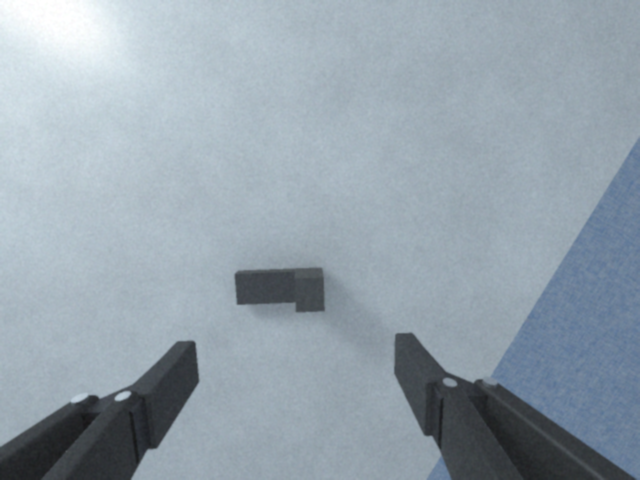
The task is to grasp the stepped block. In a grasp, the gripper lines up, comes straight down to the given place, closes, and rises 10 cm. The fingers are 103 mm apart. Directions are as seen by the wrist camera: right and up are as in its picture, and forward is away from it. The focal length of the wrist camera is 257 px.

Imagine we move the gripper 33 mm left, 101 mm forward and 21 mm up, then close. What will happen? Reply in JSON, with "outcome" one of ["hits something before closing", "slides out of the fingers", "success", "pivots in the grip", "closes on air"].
{"outcome": "success"}
